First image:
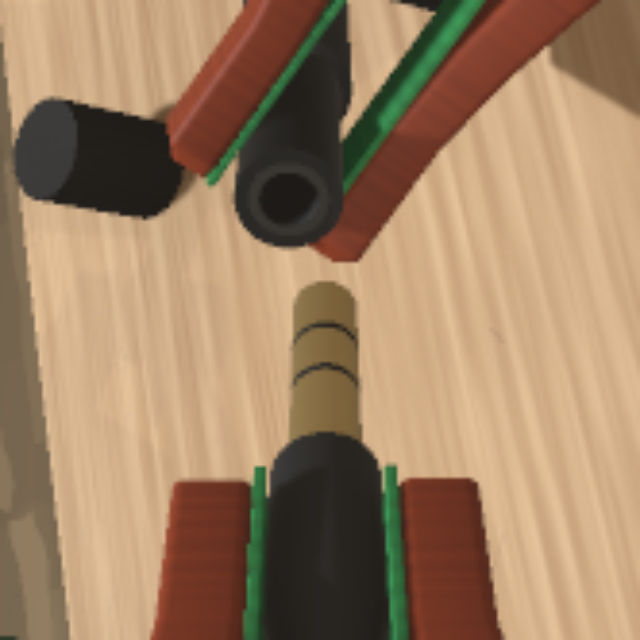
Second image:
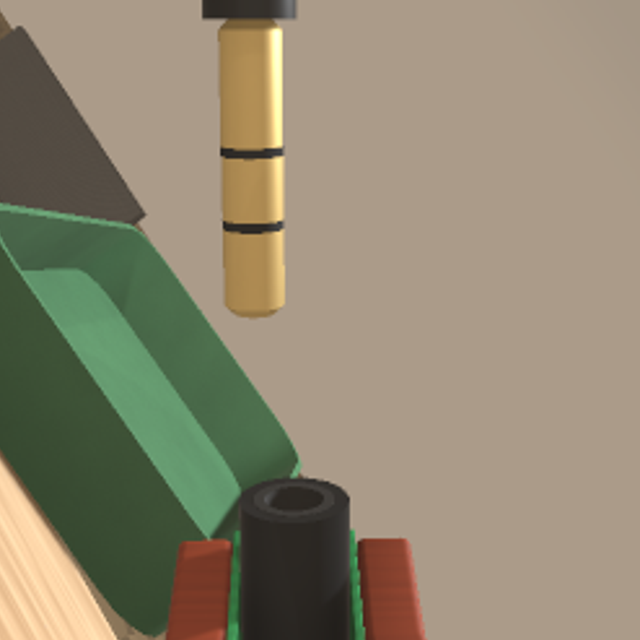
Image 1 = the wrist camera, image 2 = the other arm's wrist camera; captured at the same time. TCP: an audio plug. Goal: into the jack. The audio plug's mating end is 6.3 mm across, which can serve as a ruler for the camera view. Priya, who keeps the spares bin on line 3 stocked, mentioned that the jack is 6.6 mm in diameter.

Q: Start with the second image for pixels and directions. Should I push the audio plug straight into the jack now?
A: Not yet. Move the audio plug 4.0 mm to the right and 1.2 mm further from the camera. Then slide it straight in.
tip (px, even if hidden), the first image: (324, 304)
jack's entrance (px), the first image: (288, 199)
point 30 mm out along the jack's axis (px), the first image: (283, 336)
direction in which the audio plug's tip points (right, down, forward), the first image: [0.00, -0.40, 0.92]
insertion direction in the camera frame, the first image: [-0.01, -0.40, 0.92]
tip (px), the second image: (254, 312)
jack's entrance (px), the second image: (294, 499)
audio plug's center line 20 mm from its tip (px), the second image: (251, 120)
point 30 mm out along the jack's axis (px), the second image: (291, 230)
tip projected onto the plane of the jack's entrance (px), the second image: (258, 504)
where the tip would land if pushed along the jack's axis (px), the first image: (324, 209)
